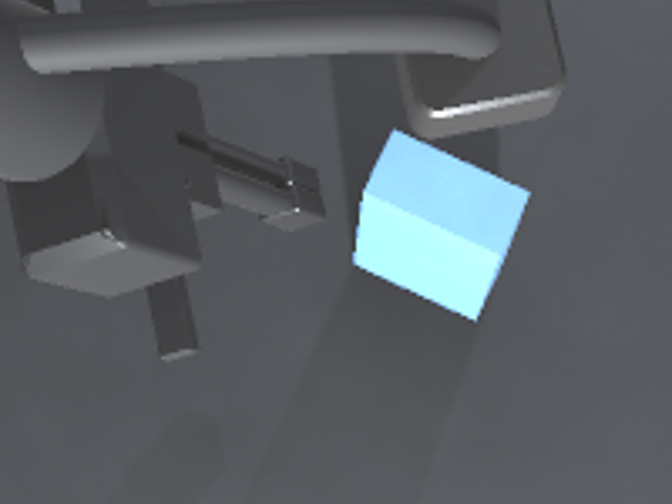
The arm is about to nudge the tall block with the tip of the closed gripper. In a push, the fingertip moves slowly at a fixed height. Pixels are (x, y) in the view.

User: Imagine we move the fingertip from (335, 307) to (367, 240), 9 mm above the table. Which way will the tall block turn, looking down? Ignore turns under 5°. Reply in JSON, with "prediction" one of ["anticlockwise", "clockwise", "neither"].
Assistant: {"prediction": "clockwise"}
